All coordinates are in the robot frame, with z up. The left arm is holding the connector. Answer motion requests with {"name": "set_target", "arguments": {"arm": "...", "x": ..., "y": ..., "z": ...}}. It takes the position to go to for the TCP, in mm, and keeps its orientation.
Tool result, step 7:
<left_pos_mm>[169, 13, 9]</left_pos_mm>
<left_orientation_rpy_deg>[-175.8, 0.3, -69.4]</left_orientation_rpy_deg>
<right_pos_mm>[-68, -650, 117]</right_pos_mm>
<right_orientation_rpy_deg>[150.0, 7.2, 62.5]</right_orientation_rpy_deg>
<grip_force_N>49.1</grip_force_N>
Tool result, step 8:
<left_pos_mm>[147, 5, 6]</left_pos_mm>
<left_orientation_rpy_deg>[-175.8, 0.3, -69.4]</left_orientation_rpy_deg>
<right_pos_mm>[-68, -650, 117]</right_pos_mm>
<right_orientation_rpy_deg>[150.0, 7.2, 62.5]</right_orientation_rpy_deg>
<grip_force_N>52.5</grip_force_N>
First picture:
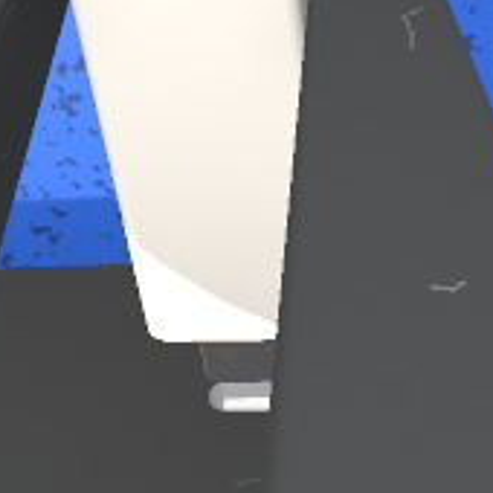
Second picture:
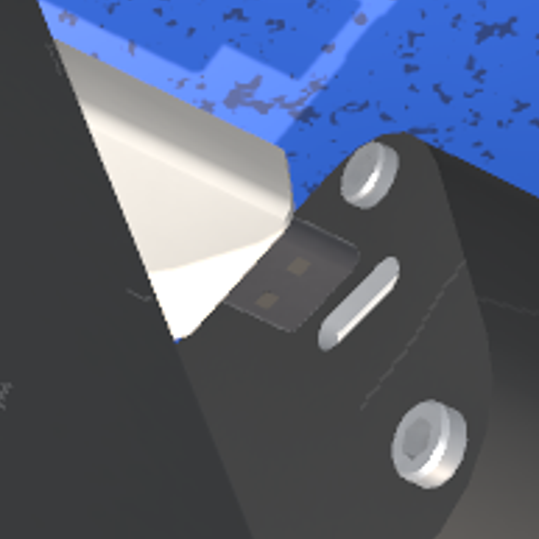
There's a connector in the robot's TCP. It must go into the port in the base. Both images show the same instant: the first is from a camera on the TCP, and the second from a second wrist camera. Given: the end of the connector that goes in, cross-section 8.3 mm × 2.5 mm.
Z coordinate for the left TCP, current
6 mm
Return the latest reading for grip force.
52.5 N
